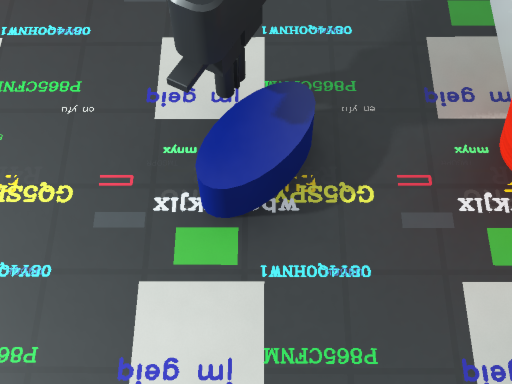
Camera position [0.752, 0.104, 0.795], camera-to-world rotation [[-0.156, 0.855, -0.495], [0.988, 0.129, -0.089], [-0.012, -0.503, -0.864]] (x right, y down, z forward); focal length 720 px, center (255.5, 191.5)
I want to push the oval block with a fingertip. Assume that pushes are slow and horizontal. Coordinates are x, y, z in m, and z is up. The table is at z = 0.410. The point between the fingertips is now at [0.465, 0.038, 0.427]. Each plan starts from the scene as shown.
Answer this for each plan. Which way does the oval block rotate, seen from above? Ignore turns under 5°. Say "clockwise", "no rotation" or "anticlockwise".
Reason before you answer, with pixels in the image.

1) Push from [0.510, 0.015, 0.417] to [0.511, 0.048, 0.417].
Center of mass: [257, 149]
Path: [183, 147] to [235, 154]
Looking along the push, its line passes 0.001 m left of the center of mass.
That leaves almost no lever to turn it.
Answer: no rotation

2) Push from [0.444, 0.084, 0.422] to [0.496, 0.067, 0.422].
Center of mass: [257, 149]
Path: [304, 73] to [268, 133]
The line of the push goes through the center of mass.
That leaves almost no lever to turn it.
Answer: no rotation

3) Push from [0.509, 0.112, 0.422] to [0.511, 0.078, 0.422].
Center of mass: [257, 149]
Path: [337, 161] to [281, 156]
The line of the push goes through the center of mass.
That leaves almost no lever to turn it.
Answer: no rotation
